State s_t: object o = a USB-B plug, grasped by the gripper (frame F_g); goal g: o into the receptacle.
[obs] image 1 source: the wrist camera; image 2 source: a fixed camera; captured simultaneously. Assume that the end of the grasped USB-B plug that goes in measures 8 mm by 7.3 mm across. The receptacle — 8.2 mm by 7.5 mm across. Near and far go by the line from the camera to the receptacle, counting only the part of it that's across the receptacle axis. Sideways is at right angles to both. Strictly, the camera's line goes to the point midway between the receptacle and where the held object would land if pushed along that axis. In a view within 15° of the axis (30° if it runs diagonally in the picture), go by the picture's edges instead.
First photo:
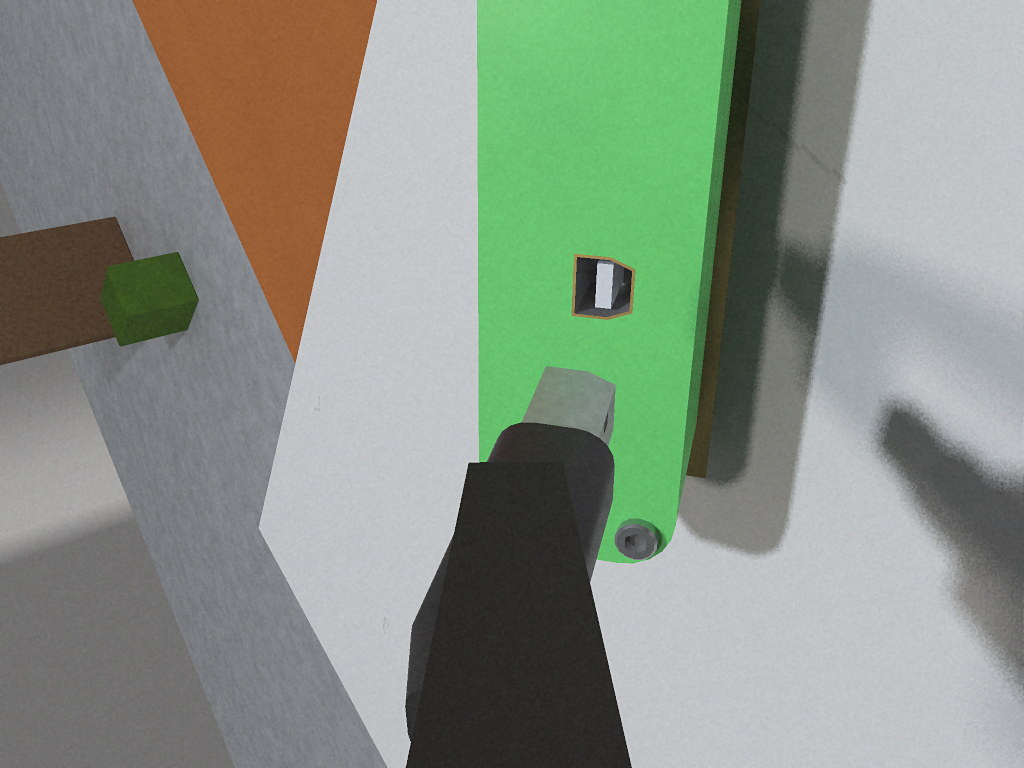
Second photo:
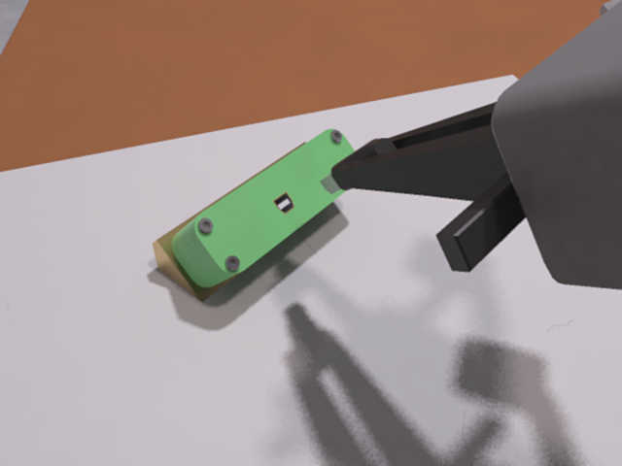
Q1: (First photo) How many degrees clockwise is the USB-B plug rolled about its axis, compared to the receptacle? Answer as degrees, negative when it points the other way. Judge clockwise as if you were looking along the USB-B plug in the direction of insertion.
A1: 0
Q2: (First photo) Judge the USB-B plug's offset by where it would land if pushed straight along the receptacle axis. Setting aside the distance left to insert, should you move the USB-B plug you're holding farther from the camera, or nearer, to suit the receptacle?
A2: Farther
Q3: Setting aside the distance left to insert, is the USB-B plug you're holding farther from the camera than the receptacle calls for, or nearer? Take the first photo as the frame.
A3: Nearer
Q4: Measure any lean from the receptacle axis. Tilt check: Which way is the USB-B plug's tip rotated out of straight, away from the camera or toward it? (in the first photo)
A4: The tip is rotated 6° toward the camera.
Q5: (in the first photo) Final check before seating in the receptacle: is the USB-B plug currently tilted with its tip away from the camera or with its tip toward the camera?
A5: It is tilted with its tip 6° toward the camera.
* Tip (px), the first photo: (580, 401)
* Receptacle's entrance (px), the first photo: (603, 288)
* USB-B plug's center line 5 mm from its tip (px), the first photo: (570, 428)
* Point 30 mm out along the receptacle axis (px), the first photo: (555, 386)
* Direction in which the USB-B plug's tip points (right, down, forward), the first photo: [0.26, -0.53, 0.81]
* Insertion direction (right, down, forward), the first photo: [0.26, -0.44, 0.86]
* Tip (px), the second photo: (331, 183)
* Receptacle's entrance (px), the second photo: (284, 203)
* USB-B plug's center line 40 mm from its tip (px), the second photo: (382, 152)
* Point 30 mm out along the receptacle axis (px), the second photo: (317, 182)
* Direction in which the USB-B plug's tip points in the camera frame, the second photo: [-0.42, 0.20, 0.89]
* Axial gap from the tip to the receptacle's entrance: 35.2 mm
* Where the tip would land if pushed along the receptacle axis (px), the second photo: (291, 208)
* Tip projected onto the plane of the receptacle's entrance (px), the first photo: (631, 282)
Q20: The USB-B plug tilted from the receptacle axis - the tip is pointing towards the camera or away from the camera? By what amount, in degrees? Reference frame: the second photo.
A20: Away, 6°
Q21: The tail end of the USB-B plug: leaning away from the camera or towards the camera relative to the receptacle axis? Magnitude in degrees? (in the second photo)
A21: Towards, 6°
